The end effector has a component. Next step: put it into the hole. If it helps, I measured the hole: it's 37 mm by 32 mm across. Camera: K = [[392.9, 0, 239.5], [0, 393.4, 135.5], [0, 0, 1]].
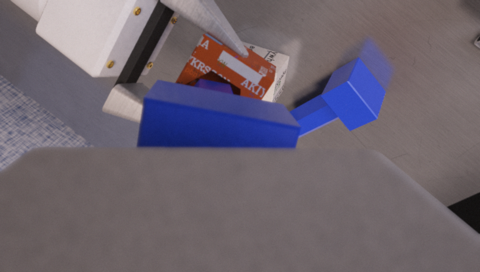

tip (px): (210, 106)
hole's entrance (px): (211, 104)
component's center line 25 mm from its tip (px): (210, 118)
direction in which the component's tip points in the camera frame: [-0.07, -0.30, 0.95]
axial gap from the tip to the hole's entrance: 5.0 mm
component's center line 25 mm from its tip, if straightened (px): (201, 118)
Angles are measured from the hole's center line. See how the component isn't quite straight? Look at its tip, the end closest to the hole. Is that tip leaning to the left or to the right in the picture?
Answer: Left
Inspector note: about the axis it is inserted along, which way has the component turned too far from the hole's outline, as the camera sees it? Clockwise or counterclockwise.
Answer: counterclockwise
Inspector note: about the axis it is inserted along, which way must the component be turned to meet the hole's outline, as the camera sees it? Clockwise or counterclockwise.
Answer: clockwise
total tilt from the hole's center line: 10 deg
